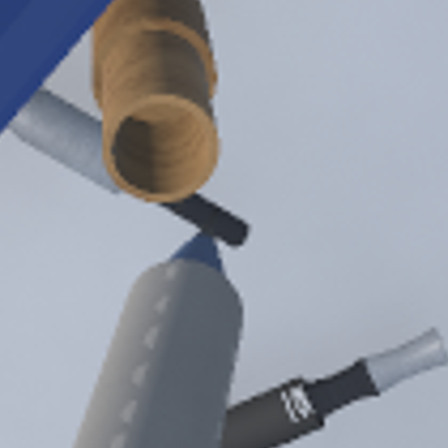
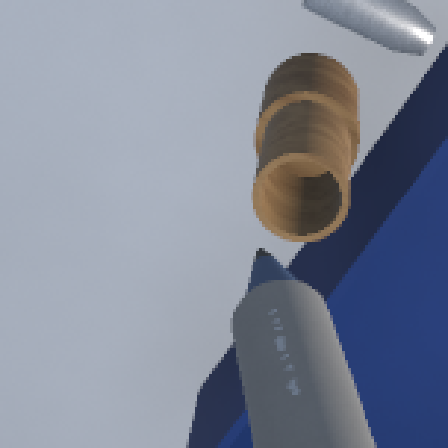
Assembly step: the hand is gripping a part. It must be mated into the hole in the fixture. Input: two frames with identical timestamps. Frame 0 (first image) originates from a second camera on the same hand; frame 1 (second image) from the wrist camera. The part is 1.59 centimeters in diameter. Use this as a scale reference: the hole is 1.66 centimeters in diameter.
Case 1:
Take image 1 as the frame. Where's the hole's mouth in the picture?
(160, 149)
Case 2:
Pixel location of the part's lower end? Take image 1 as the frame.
(207, 231)
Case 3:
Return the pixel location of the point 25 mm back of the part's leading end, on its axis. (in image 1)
(185, 310)
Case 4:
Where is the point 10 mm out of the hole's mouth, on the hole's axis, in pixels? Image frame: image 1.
(163, 175)
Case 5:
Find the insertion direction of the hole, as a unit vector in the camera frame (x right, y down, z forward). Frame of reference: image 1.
[0.00, -0.44, 0.90]
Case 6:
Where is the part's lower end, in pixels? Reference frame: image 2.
(261, 251)
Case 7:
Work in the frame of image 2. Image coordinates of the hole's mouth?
(301, 198)
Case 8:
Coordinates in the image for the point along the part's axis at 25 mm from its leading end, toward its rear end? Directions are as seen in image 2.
(279, 320)
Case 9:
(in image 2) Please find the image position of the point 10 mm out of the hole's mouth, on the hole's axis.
(298, 218)
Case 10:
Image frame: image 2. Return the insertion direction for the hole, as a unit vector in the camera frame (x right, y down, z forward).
[0.00, -0.44, 0.90]
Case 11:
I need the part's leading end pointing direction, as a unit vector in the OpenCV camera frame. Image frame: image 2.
[-0.19, -0.45, 0.87]
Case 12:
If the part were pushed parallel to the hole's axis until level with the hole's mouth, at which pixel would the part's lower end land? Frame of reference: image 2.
(270, 194)
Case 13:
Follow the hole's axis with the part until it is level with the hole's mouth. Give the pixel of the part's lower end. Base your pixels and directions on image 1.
(195, 158)
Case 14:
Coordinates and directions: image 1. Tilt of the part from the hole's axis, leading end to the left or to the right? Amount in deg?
10° right
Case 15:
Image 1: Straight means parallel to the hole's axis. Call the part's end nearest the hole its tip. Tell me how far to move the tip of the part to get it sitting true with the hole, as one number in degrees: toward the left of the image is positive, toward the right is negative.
10°
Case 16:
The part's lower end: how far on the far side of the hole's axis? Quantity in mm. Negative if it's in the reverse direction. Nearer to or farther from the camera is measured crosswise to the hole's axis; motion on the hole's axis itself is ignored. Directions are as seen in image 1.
2.4
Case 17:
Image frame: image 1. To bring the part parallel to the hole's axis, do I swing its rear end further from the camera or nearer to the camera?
Further
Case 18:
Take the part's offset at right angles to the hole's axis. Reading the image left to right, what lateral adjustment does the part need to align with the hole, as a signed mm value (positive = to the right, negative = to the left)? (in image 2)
+6.1 mm
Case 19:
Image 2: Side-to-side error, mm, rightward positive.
-6.1 mm
